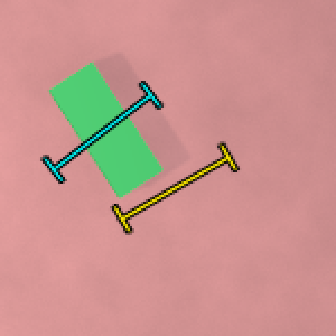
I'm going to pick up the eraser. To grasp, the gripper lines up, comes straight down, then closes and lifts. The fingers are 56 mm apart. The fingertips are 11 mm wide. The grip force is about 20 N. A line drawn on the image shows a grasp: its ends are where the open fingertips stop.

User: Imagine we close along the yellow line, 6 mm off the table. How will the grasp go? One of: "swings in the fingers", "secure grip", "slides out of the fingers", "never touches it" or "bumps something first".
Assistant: never touches it
